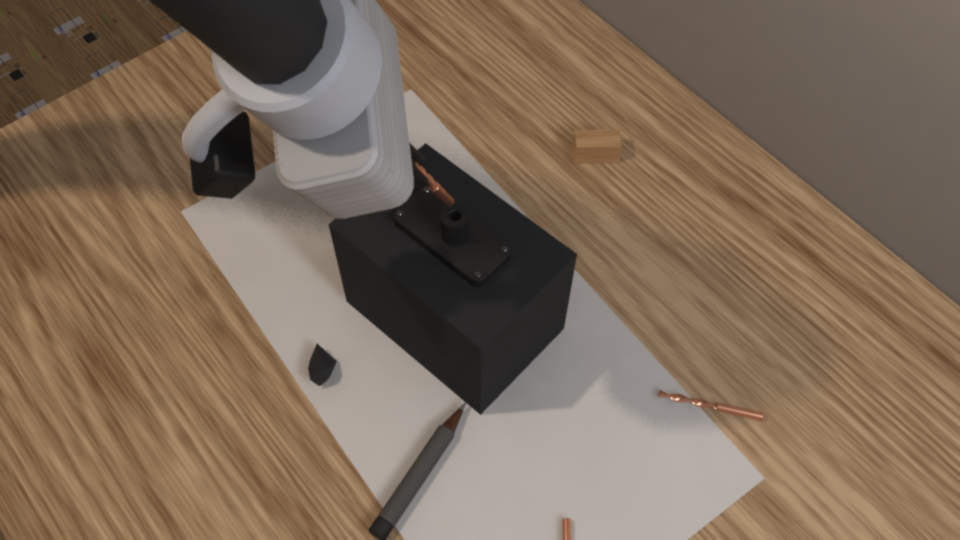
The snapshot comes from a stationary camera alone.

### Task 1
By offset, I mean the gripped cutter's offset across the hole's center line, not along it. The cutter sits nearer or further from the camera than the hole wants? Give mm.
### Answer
Further, 8.1 mm.

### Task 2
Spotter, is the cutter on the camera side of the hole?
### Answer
No

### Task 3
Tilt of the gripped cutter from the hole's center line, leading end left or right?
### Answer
Right

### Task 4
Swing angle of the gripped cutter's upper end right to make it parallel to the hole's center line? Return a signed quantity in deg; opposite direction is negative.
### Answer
15.8

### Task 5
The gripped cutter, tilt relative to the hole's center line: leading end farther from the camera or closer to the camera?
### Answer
Farther

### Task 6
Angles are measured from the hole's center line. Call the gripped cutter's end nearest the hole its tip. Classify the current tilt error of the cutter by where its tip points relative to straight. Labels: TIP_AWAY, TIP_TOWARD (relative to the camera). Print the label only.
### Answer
TIP_AWAY
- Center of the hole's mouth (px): [454, 215]
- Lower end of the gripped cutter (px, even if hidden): [449, 202]
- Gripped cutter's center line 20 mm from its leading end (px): [441, 193]
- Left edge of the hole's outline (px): [448, 215]
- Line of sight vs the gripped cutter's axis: 23.7°
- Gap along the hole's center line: 5.1 mm
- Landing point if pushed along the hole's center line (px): [449, 206]
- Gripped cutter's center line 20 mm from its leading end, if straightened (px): [449, 185]
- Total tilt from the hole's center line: 23.5°
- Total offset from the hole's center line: 8.7 mm
